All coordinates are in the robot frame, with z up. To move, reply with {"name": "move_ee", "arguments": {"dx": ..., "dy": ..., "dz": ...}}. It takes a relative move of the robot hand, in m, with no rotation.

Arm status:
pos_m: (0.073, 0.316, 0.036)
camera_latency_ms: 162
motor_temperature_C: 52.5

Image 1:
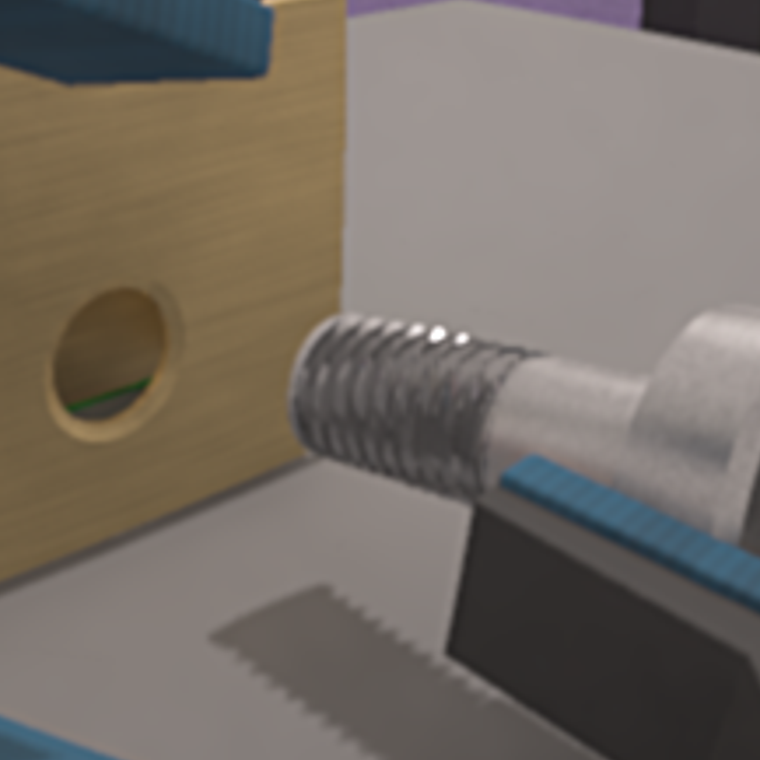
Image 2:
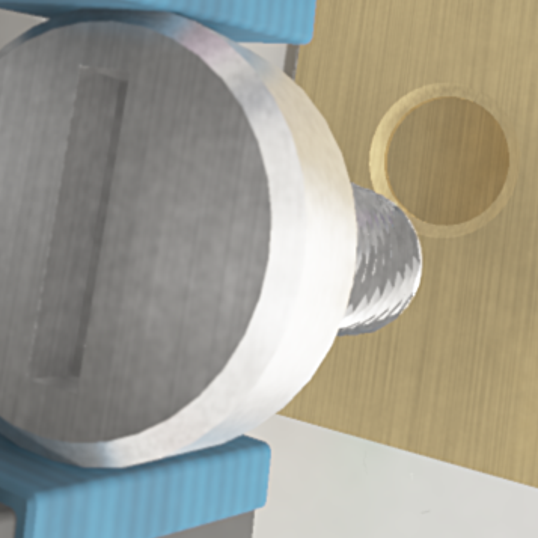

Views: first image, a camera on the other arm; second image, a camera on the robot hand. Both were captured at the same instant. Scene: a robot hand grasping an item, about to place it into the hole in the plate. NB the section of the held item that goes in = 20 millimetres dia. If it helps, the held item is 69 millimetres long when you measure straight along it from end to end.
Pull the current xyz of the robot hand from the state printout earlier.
(0.073, 0.316, 0.036)
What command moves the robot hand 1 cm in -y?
{"name": "move_ee", "arguments": {"dx": 0.000, "dy": -0.010, "dz": 0.000}}
